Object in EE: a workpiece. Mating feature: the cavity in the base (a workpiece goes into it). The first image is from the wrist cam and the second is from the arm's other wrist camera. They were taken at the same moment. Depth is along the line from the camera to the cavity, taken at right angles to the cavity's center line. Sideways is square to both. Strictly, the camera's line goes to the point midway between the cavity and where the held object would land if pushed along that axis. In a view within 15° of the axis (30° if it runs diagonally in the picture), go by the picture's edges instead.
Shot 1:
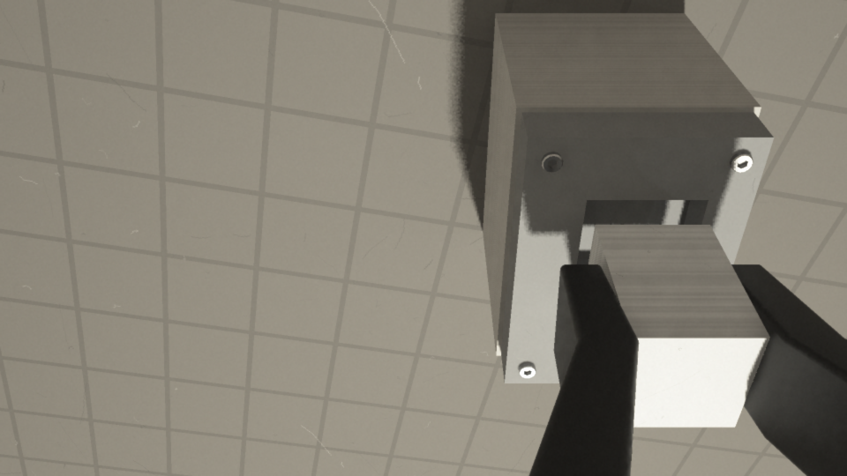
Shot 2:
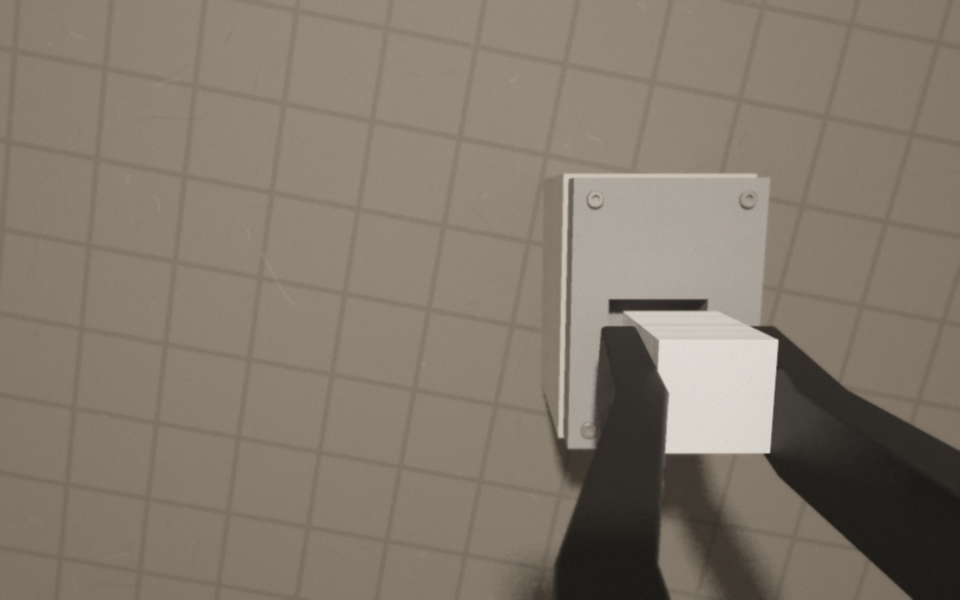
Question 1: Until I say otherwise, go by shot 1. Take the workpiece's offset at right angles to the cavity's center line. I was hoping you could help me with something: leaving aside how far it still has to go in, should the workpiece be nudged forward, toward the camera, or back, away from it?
back
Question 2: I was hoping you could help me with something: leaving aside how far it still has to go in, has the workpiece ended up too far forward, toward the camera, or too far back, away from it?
forward
